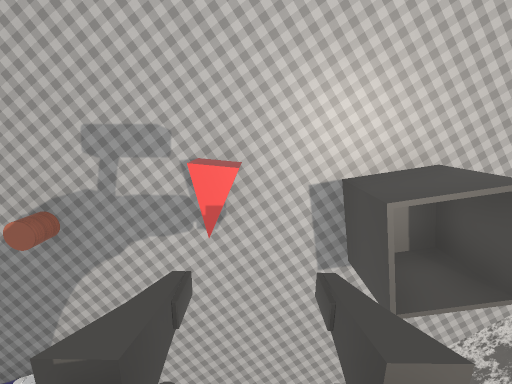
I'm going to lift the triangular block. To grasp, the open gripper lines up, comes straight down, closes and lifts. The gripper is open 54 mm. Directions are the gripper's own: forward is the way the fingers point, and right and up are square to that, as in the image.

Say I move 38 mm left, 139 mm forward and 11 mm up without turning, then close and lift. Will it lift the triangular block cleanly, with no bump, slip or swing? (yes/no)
yes

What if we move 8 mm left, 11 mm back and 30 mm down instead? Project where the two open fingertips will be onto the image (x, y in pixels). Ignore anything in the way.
(170, 361) and (298, 362)

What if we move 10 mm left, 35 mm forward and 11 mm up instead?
(189, 228) and (285, 229)

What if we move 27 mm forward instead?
(204, 253) and (303, 254)

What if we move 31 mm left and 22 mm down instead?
(126, 324) and (244, 326)

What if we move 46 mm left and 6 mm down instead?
(88, 293) and (210, 294)

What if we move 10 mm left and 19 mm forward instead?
(182, 260) and (288, 261)

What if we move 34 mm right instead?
(270, 283) and (393, 285)

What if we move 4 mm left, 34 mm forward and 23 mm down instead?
(202, 282) and (293, 283)
